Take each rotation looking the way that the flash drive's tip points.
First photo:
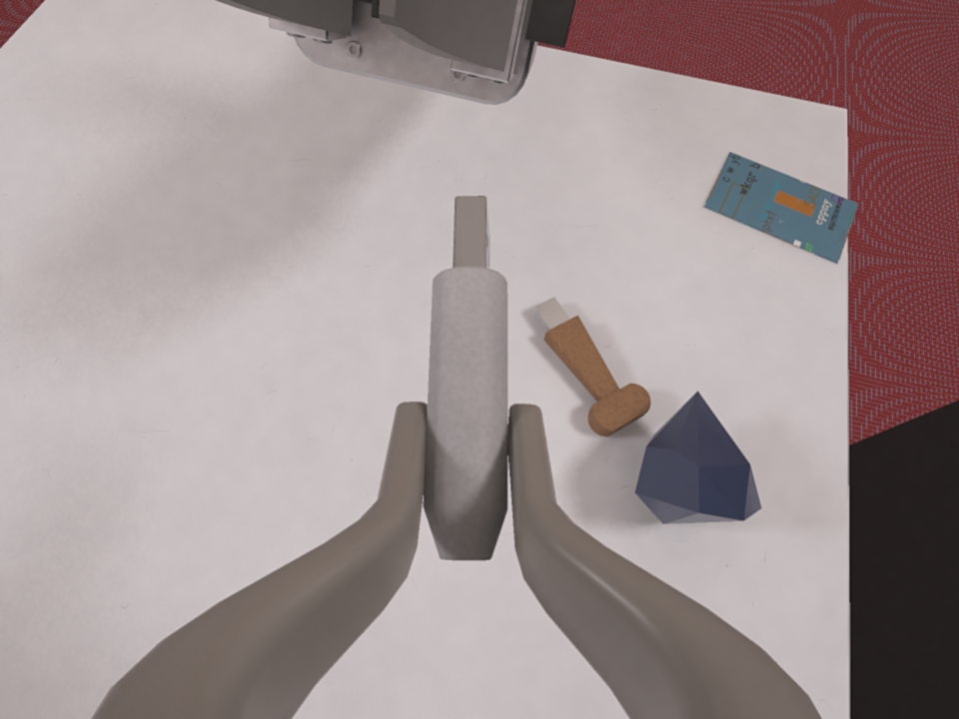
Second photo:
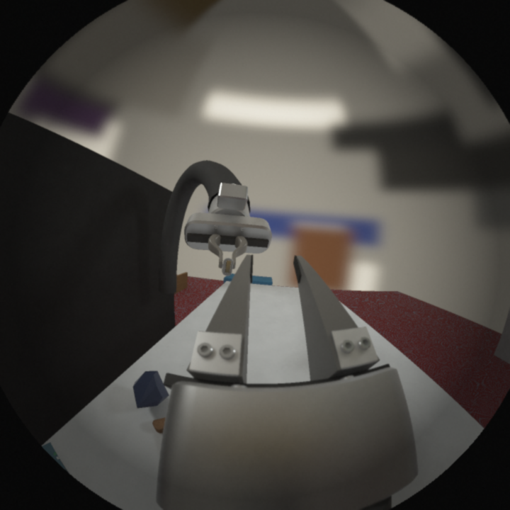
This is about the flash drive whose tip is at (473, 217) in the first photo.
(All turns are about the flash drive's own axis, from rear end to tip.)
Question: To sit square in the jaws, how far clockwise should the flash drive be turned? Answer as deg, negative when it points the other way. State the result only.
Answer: +5
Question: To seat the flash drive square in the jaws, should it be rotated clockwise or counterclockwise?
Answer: Clockwise
